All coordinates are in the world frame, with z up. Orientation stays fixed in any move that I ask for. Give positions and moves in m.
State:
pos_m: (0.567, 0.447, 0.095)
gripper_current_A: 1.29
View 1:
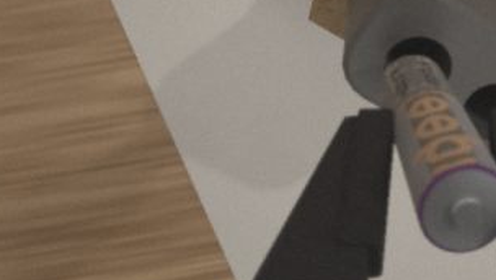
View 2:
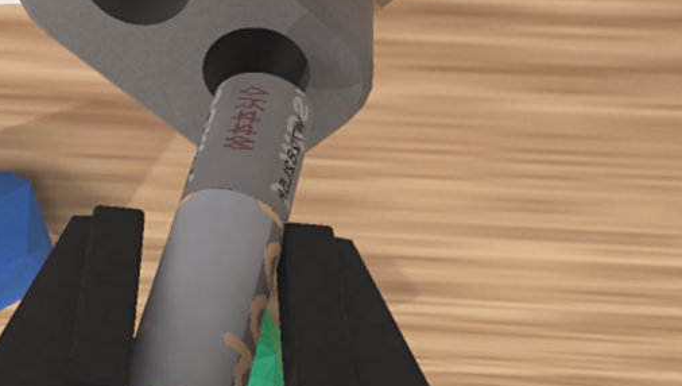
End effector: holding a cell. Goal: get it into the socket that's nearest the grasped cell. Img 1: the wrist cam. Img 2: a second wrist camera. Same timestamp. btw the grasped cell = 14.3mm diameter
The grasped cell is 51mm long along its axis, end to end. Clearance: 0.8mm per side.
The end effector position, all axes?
(0.567, 0.447, 0.095)
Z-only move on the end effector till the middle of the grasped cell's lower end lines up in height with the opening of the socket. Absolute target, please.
(0.567, 0.447, 0.087)
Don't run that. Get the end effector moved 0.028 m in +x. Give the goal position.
(0.595, 0.447, 0.095)
